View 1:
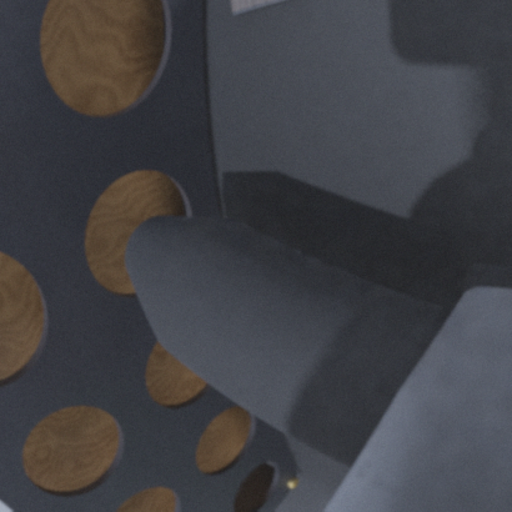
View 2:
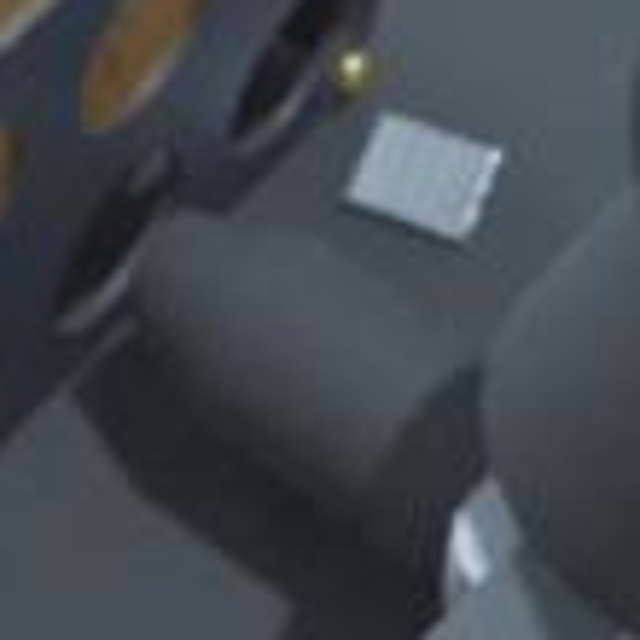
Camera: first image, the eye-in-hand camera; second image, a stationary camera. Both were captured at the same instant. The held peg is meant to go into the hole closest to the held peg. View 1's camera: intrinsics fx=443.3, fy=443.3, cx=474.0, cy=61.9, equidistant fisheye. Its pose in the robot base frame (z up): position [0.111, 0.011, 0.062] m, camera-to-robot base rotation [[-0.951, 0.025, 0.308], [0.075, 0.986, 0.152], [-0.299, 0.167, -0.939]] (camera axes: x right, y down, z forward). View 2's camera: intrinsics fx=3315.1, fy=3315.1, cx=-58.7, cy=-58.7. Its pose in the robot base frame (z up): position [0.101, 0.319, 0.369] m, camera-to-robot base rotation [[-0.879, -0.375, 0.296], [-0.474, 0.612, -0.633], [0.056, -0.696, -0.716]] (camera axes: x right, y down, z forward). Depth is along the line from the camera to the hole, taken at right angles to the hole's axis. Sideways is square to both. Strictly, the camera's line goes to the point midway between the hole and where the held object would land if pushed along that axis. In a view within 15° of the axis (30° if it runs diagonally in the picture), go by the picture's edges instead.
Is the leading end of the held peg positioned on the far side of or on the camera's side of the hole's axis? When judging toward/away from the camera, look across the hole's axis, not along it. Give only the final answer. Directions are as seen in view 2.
camera's side

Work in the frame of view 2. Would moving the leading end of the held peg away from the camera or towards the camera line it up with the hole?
away

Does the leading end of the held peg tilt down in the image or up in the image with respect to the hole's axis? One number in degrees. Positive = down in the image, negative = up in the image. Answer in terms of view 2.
-2

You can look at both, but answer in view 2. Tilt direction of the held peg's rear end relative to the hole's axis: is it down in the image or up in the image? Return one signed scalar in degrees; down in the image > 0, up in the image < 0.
2

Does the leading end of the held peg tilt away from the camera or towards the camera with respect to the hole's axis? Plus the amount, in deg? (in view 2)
1° away
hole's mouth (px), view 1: [142, 236]
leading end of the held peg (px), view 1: [156, 251]
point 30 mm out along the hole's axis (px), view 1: [240, 301]
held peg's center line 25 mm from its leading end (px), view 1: [244, 312]
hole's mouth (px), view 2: [118, 239]
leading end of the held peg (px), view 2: [159, 260]
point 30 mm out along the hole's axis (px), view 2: [302, 356]
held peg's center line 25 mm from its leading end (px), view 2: [310, 362]
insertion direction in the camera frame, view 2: [-0.78, -0.47, 0.40]
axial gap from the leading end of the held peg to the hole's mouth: 6.7 mm
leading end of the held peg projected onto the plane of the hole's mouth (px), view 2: [118, 234]
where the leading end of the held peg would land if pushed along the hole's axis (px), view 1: [138, 238]

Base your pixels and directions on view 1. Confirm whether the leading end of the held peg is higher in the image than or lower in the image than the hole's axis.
lower

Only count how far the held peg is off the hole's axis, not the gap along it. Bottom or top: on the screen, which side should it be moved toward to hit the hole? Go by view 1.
top
